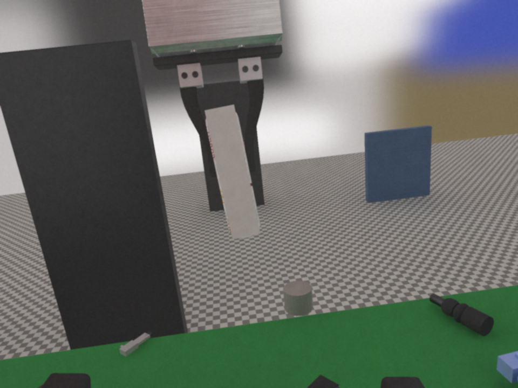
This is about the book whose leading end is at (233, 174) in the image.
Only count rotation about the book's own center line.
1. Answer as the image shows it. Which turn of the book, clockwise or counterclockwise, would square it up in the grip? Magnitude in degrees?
clockwise, 4.9°
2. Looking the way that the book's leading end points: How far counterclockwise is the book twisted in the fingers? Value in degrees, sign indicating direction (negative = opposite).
-4.9
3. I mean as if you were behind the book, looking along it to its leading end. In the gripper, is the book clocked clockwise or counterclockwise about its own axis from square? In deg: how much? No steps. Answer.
clockwise, 4.9°
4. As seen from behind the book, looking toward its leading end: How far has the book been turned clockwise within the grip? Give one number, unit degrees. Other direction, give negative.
+4.9
